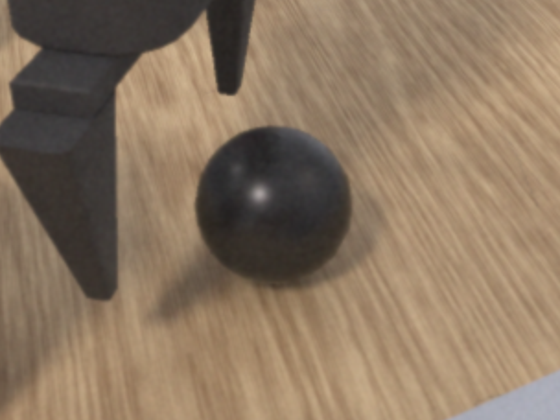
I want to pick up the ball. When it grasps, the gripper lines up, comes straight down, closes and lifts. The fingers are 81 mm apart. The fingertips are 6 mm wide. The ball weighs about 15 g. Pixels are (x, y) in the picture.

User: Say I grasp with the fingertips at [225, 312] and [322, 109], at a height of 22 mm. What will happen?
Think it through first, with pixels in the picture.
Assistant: Way in: clear.
The fingers overlap it by 14 mm from their tips.
Width at the pads: 35 mm
Once gripped, the pads press on it about 10° from head-on.
Weight: about 15 g
Center of mass: [273, 204], 2 mm horizontally from the middle of where it's gripped
The pads can hold that.
Answer: It's held firmly, and lifts cleanly.
